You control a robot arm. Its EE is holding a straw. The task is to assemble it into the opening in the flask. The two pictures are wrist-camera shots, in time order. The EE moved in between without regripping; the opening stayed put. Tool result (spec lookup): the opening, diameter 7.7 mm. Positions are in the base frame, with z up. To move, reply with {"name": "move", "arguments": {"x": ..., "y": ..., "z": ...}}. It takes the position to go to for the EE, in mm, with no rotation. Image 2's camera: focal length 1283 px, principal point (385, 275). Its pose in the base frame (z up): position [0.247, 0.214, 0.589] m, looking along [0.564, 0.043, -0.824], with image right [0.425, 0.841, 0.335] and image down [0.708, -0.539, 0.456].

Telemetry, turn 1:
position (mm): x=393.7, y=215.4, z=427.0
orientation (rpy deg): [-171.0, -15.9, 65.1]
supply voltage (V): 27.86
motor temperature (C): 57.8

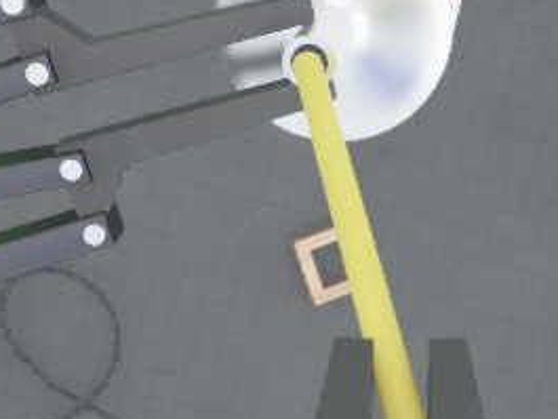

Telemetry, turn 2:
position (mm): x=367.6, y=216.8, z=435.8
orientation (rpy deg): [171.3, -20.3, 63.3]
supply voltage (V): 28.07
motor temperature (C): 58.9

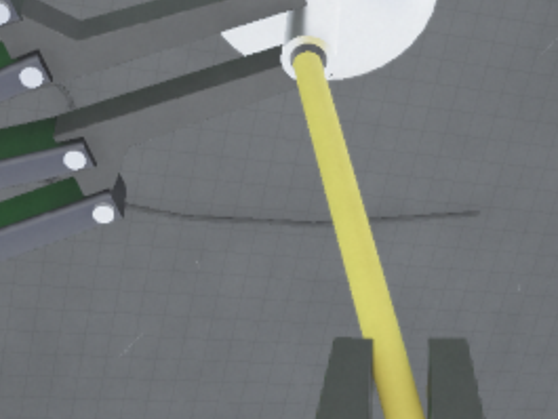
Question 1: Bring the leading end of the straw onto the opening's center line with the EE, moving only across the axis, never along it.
{"name": "move", "arguments": {"x": 367.7, "y": 216.9, "z": 435.9}}
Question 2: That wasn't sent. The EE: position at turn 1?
x=393.7, y=215.4, z=427.0
